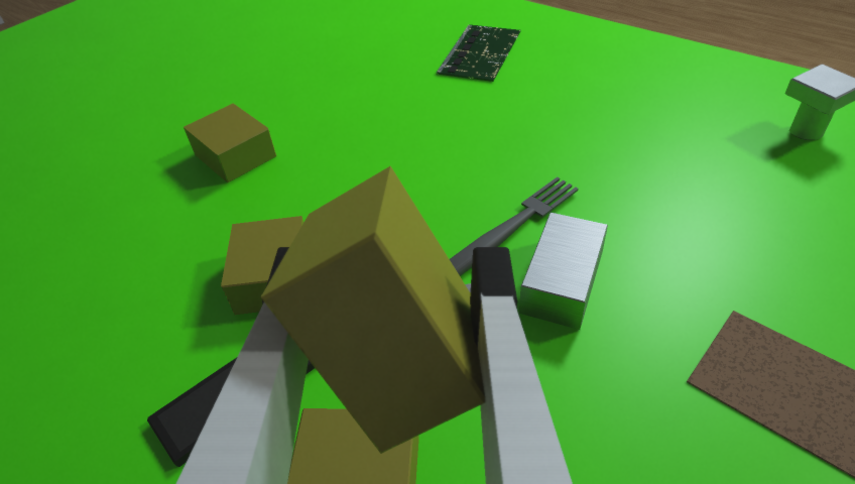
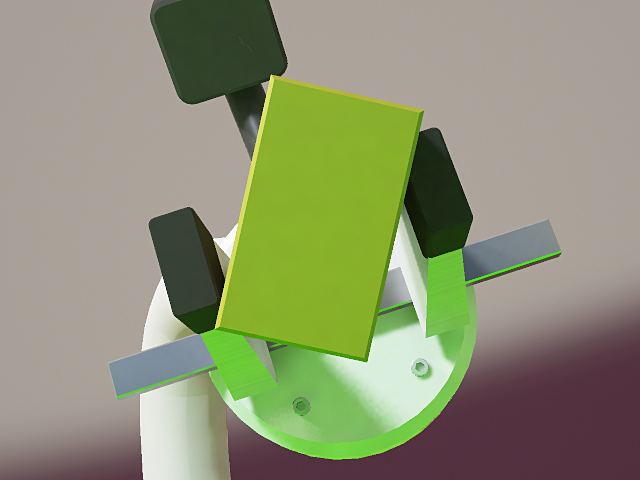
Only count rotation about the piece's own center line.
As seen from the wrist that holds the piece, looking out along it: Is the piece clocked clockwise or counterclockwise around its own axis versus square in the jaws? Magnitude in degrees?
Counterclockwise, 30.6°

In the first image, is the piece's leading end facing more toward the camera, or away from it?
Away
